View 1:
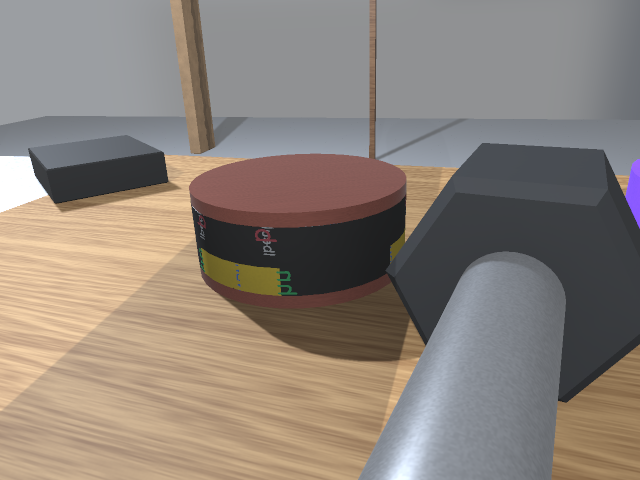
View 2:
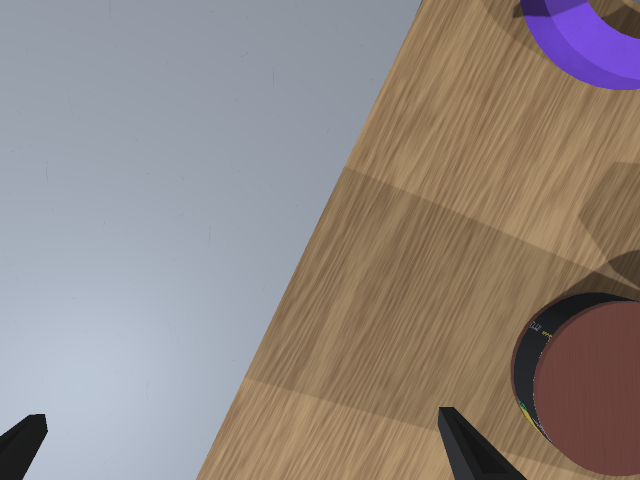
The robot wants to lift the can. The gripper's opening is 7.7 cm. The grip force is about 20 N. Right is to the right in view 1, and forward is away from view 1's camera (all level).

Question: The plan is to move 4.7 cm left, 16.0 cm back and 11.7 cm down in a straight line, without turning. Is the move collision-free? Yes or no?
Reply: Yes
